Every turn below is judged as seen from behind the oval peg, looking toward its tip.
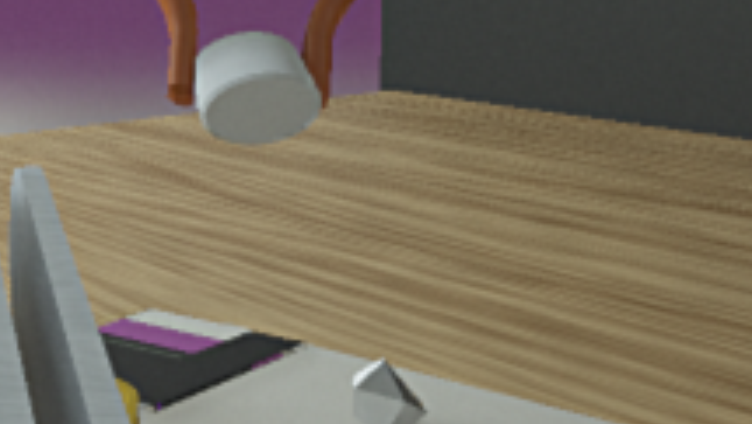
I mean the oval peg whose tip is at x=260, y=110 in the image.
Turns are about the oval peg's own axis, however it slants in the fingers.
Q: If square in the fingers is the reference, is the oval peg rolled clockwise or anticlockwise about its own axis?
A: Clockwise
